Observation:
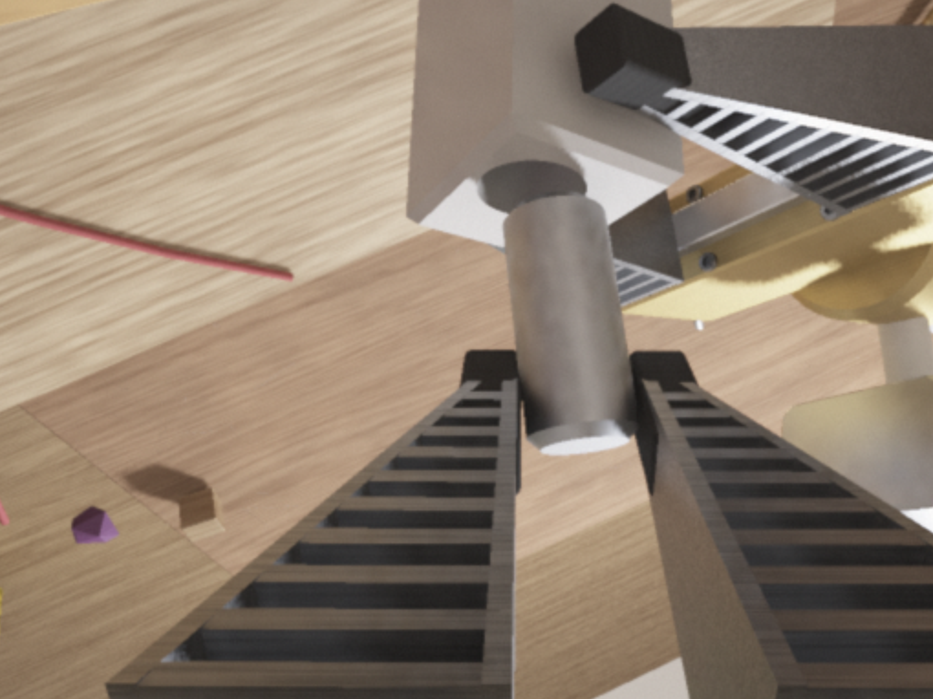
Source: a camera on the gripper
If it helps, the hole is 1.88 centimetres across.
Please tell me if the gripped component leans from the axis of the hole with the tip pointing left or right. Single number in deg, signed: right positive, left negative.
-7

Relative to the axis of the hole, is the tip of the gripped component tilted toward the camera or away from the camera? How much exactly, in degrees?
toward, 1°

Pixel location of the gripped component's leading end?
(552, 211)

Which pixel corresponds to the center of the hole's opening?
(531, 190)

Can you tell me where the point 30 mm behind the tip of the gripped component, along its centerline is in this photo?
(576, 383)

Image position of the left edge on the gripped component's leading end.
(512, 215)

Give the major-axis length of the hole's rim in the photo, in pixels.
111 px

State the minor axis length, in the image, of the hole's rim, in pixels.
56 px

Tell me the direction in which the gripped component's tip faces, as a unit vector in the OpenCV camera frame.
[-0.11, -0.95, 0.31]

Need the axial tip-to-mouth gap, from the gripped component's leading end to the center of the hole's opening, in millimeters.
4 mm

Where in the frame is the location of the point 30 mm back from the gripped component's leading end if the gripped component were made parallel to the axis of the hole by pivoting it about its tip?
(554, 383)

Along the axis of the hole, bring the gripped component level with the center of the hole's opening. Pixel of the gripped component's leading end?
(552, 191)
